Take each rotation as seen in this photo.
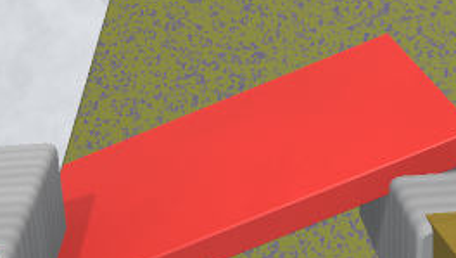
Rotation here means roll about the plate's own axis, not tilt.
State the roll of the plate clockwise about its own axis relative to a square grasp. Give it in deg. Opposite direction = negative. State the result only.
-19.5
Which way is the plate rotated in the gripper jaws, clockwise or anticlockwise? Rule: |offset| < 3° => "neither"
anticlockwise
